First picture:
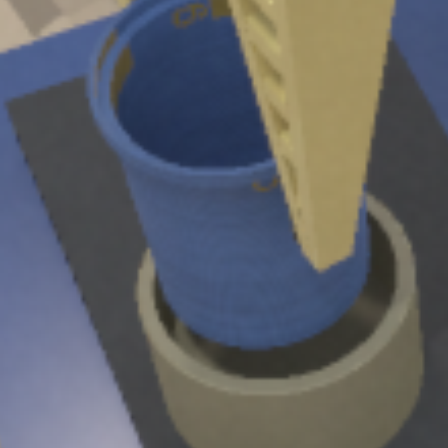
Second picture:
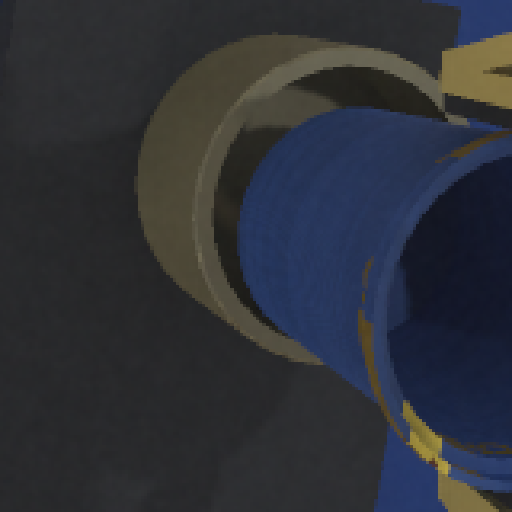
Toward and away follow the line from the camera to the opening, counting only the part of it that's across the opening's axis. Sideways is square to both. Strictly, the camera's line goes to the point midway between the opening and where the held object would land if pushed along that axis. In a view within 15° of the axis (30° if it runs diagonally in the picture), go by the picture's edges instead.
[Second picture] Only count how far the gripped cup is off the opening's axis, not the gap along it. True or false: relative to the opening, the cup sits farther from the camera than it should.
True

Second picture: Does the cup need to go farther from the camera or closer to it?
Closer to the camera, by 1.1 mm.

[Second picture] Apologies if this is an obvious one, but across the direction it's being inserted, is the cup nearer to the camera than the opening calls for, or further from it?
further

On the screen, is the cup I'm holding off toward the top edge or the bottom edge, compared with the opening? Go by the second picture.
bottom
